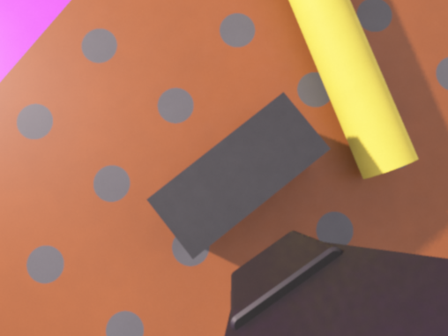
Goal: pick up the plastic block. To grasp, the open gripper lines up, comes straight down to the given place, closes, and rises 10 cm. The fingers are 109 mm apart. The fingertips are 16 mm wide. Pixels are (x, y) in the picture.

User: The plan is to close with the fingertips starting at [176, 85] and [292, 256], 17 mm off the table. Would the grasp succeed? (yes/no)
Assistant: yes
